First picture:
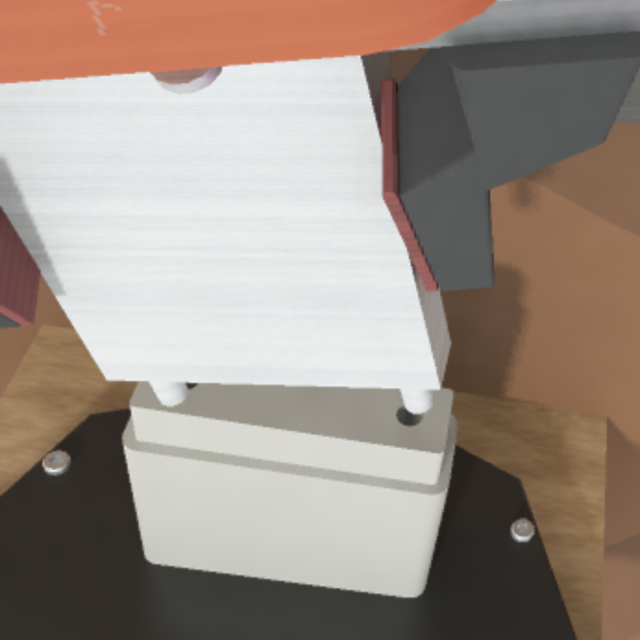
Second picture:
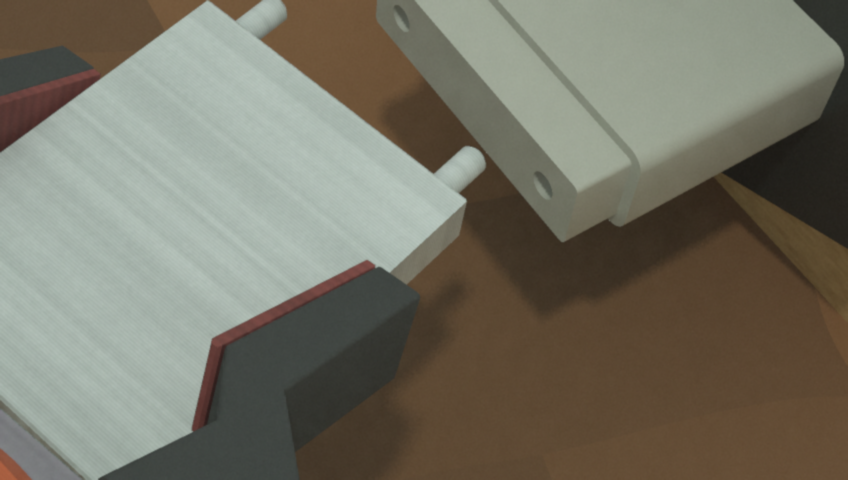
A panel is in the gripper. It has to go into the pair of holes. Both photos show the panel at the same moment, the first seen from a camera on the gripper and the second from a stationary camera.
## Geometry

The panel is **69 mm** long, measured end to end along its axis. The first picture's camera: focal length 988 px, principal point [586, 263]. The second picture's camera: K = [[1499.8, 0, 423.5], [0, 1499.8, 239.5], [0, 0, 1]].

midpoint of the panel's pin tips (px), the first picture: [296, 400]
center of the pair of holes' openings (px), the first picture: [298, 397]
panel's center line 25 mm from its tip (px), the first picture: [248, 283]
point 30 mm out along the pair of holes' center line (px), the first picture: [302, 276]
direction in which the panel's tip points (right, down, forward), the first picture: [0.05, 0.71, 0.70]
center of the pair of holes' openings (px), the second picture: [469, 99]
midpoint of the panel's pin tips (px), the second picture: [375, 79]
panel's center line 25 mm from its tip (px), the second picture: [249, 183]
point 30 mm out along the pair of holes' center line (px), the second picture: [298, 181]
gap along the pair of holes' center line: 16.1 mm
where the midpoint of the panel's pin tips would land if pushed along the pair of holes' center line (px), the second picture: [469, 35]
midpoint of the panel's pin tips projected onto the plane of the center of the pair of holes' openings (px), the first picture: [294, 460]
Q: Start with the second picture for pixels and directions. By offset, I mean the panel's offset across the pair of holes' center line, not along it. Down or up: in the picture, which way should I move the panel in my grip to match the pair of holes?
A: down
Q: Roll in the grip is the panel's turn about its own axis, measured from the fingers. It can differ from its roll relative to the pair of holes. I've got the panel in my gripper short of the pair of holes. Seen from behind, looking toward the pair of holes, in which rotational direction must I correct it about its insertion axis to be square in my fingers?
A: Counter-clockwise
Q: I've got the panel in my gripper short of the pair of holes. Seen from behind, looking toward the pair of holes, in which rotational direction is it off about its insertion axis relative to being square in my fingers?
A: Clockwise
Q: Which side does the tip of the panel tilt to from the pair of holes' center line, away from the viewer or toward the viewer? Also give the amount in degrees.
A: away, 8 deg
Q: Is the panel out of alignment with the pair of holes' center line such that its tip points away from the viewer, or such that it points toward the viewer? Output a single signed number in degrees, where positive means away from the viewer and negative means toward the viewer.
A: 8
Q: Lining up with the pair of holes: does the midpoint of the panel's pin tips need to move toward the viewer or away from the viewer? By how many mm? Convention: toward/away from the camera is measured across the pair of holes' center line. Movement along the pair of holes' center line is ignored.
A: away, 8.9 mm
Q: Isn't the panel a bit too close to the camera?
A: Yes
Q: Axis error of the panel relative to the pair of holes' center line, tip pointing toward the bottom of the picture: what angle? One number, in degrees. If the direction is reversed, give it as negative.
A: -13
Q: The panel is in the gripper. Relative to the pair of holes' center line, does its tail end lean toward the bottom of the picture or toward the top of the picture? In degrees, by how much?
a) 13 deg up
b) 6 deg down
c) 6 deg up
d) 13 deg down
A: d
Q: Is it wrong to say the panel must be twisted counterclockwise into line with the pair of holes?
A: No
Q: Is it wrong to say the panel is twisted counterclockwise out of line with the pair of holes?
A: Yes
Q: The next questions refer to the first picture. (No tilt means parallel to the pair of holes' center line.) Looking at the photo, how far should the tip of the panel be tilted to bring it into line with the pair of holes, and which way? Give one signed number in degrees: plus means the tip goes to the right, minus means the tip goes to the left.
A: -15°
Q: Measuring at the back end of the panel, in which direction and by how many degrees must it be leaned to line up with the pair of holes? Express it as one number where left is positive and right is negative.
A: -15°
